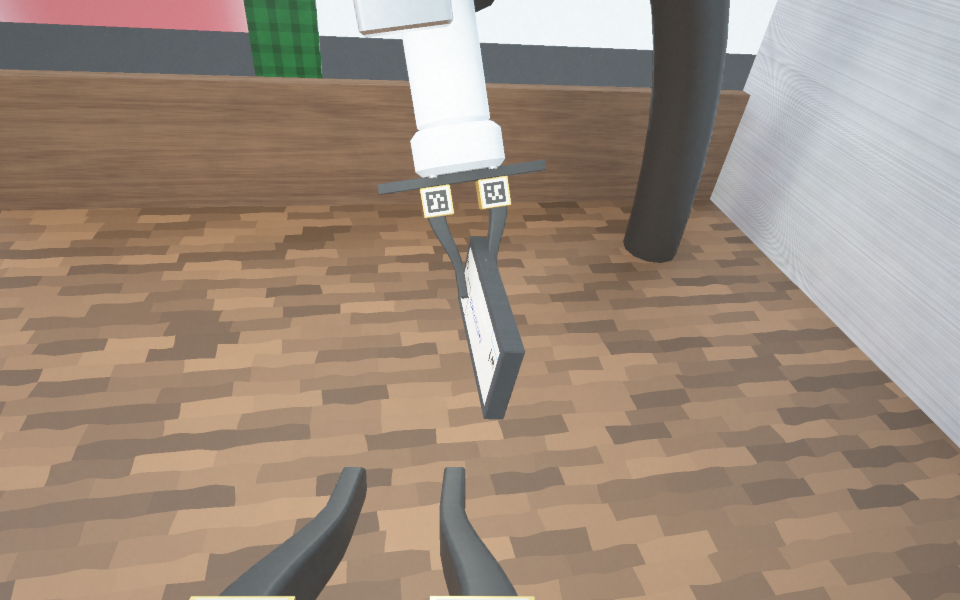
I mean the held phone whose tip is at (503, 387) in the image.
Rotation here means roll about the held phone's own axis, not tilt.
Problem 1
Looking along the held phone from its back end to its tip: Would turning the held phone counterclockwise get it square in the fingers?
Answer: no
